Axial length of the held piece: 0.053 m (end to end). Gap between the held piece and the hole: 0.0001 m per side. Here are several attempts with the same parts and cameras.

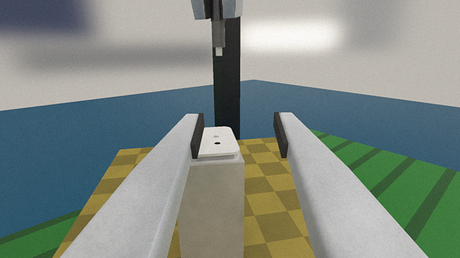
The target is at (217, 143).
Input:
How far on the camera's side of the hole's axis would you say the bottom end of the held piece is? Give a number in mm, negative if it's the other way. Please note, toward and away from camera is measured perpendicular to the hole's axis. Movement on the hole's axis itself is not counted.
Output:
7.6
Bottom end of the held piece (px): (219, 55)
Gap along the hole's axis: 68.7 mm

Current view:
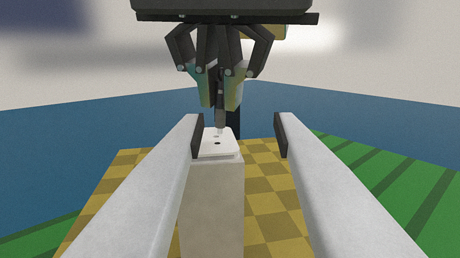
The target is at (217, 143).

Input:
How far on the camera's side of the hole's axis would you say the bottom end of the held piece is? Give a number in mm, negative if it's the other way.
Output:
-4.2
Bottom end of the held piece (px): (219, 133)
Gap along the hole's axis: 7.1 mm

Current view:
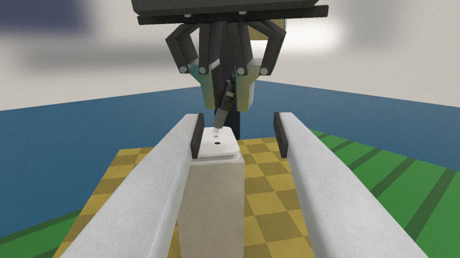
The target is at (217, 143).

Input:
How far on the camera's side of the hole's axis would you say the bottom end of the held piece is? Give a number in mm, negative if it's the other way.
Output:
-2.7
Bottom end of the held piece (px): (215, 132)
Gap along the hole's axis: 8.8 mm

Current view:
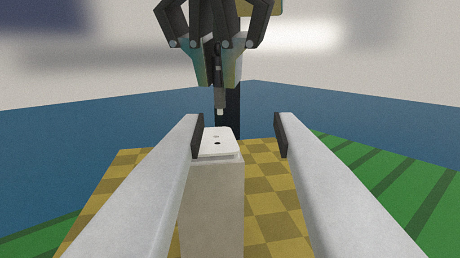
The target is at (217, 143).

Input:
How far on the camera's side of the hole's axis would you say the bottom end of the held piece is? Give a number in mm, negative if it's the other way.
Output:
2.4
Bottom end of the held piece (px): (220, 114)
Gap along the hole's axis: 25.2 mm

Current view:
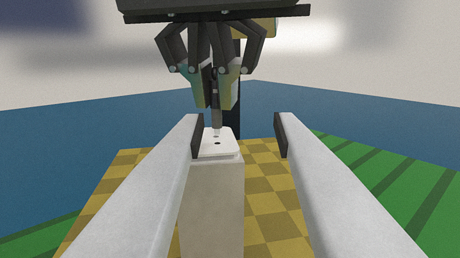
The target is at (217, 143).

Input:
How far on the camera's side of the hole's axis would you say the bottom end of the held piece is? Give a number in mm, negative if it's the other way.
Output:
0.0
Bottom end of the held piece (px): (217, 133)
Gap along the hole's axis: 8.1 mm

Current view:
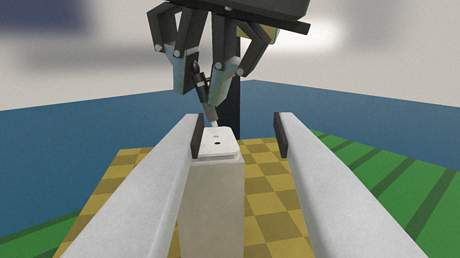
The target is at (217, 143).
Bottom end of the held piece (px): (215, 126)
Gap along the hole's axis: 14.3 mm

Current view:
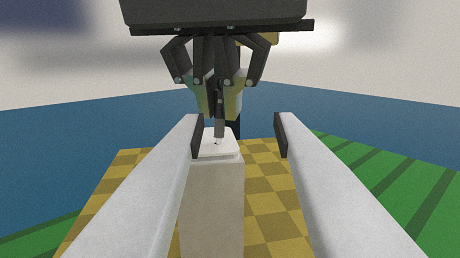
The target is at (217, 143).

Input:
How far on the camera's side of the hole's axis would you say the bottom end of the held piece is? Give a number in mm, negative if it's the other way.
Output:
0.5
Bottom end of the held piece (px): (218, 143)
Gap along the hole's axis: 0.3 mm

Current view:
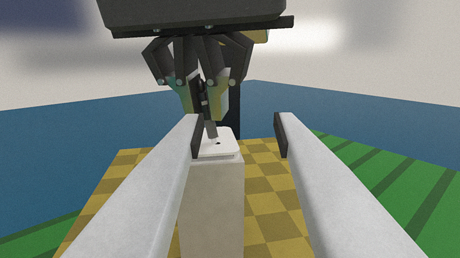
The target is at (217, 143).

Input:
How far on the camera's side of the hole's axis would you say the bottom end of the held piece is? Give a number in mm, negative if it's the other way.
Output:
0.2
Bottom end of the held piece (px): (214, 142)
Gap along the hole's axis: 0.5 mm
